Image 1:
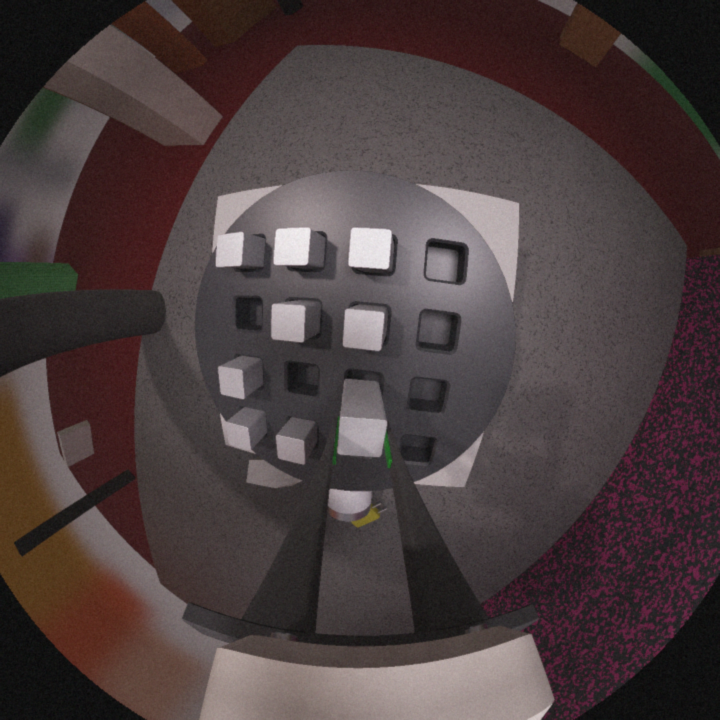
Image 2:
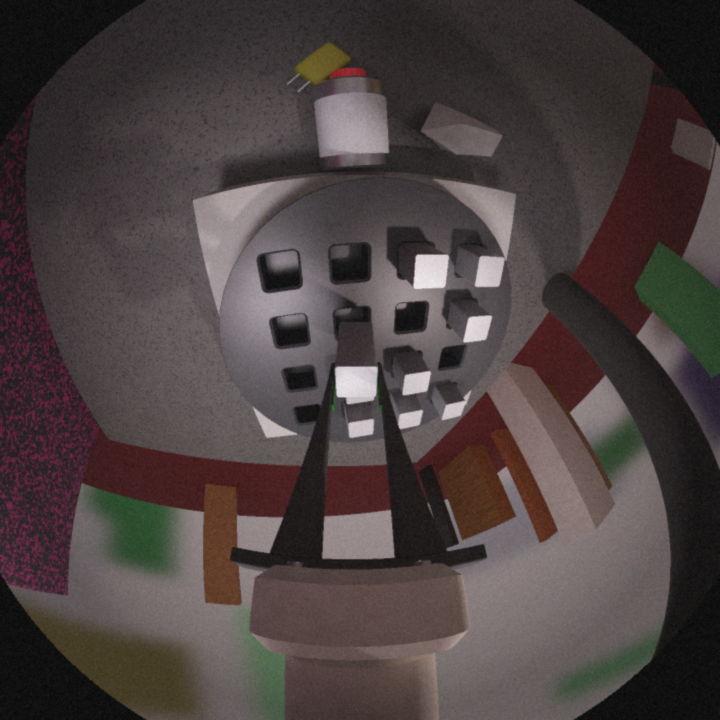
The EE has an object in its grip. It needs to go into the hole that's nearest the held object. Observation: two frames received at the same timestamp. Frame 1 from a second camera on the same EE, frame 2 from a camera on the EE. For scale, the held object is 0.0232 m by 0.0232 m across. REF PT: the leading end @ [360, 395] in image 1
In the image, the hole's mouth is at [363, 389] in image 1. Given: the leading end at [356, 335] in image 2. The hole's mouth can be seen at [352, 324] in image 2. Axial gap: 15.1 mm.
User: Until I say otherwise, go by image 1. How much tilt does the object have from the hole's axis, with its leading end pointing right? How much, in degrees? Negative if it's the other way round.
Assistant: -10
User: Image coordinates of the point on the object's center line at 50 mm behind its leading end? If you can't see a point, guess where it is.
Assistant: [361, 437]
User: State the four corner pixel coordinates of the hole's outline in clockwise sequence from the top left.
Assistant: [347, 370], [382, 374], [378, 407], [345, 402]
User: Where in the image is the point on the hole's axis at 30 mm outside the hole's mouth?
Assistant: [356, 407]
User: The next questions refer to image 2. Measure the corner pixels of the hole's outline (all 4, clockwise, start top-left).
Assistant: [334, 311], [368, 307], [368, 336], [337, 340]
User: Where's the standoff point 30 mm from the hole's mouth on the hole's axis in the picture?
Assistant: [360, 345]
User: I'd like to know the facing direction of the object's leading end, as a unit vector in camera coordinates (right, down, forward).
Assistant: [-0.02, -0.60, 0.80]
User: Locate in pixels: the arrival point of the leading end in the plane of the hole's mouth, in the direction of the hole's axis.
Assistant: [352, 325]
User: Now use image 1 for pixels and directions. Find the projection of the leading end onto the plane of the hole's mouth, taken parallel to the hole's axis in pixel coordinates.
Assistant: [363, 387]
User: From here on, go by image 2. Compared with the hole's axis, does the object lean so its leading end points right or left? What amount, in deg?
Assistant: Right, 9°
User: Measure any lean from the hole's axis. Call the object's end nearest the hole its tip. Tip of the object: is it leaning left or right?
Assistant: Right.
